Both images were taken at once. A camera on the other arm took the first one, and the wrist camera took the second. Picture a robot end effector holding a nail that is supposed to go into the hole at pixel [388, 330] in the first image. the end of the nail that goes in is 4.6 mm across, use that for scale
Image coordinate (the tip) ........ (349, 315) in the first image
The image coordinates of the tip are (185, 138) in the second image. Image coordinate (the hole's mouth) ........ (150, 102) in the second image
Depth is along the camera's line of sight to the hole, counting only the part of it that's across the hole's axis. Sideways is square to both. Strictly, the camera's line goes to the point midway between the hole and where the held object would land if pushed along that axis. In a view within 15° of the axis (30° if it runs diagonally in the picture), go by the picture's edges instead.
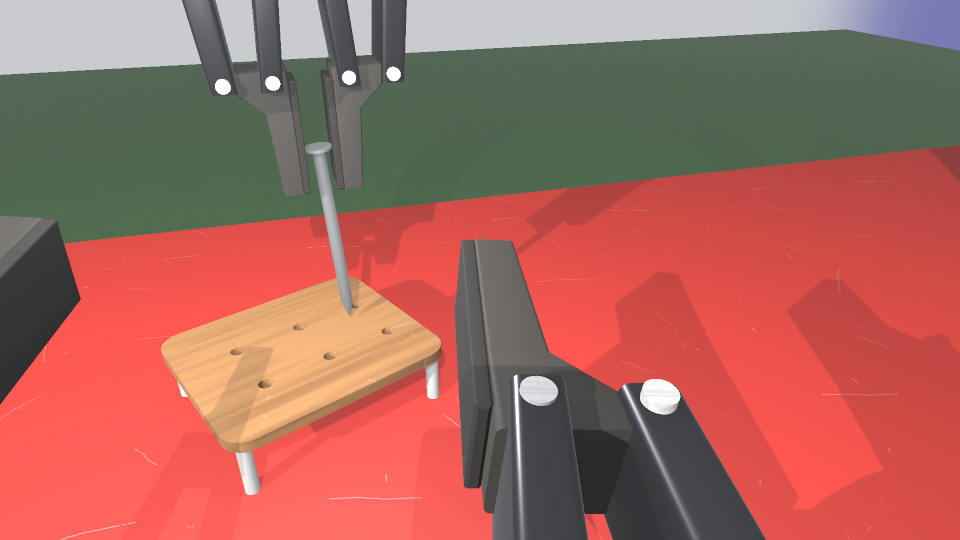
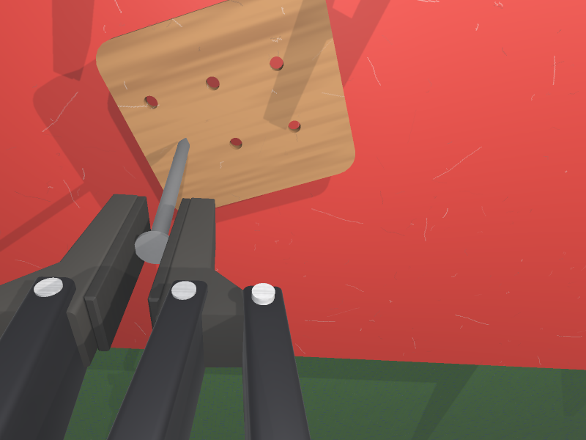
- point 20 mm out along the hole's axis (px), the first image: (384, 287)
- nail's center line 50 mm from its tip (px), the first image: (328, 202)
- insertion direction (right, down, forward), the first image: [0.01, 0.88, 0.48]
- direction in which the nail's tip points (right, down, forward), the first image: [0.06, 0.87, 0.48]
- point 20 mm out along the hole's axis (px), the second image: (136, 120)
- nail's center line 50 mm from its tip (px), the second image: (167, 203)
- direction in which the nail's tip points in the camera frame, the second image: [-0.12, -0.57, 0.82]
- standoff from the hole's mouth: 2.6 mm
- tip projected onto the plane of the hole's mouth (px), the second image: (186, 136)
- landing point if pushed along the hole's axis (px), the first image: (350, 320)

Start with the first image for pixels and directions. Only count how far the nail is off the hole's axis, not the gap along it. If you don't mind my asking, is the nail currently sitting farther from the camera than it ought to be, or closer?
farther

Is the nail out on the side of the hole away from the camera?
Yes

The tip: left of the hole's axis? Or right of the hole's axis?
left

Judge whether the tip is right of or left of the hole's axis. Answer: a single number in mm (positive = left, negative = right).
14.6

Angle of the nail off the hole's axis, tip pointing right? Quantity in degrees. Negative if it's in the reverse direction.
3

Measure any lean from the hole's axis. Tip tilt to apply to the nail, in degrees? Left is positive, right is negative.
+3°
